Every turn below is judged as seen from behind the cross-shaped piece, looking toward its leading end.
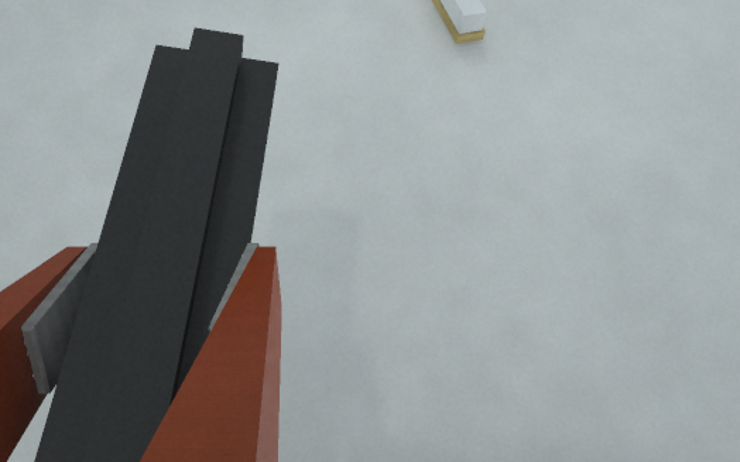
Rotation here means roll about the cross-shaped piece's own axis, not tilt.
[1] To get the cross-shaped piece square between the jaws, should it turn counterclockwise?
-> Yes

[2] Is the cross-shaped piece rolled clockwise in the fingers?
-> Yes
